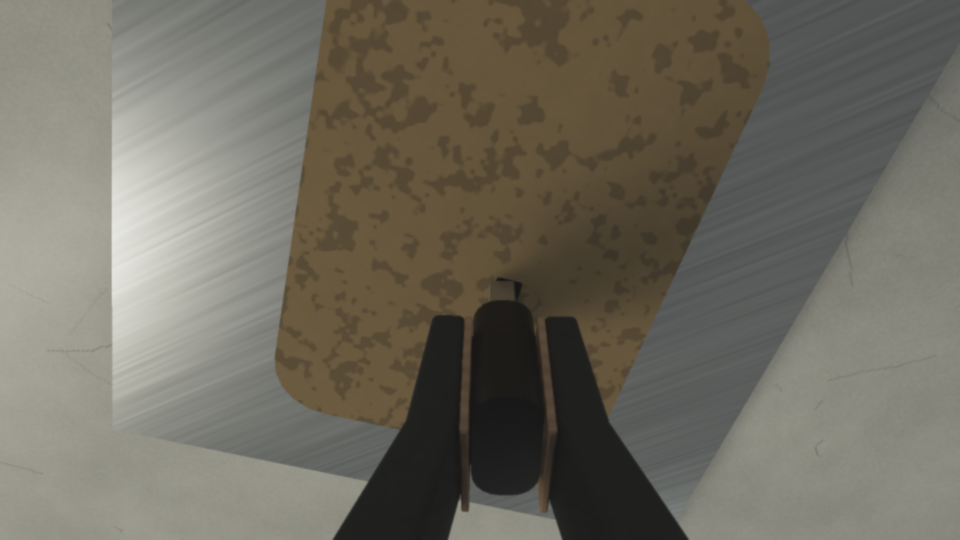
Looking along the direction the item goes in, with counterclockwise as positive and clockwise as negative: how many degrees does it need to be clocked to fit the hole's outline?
-14.9°
